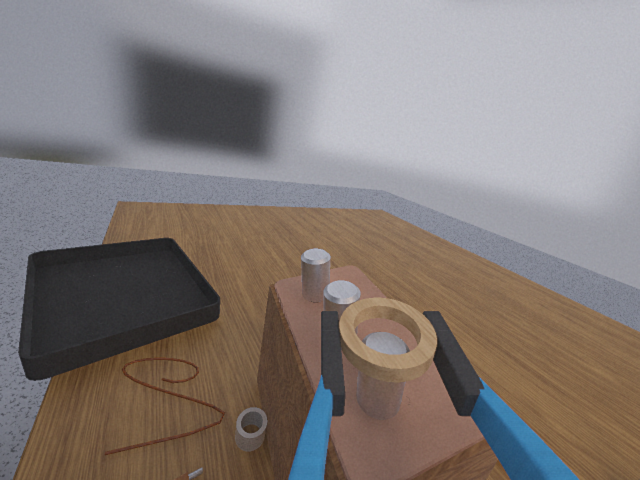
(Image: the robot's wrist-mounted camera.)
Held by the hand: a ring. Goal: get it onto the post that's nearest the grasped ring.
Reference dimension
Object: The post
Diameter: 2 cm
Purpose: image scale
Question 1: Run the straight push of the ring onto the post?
Not yet. Shift the ring 0.29 cm toward the viewer. Then push it straight on.
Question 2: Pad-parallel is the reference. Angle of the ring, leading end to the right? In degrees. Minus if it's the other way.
0
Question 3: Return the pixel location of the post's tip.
(385, 346)
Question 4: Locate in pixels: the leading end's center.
(384, 340)
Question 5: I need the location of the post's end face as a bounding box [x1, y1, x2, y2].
[366, 331, 406, 363]
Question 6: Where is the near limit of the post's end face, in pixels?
(383, 362)
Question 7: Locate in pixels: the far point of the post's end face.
(387, 332)
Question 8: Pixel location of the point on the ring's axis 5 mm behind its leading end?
(385, 331)
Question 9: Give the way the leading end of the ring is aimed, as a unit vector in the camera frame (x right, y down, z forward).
[0.00, 0.90, 0.44]
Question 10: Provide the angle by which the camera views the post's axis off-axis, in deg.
43
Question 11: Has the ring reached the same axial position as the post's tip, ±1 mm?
yes
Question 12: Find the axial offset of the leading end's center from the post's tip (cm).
0.02
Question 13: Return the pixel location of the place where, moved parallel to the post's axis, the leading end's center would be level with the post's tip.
(384, 340)
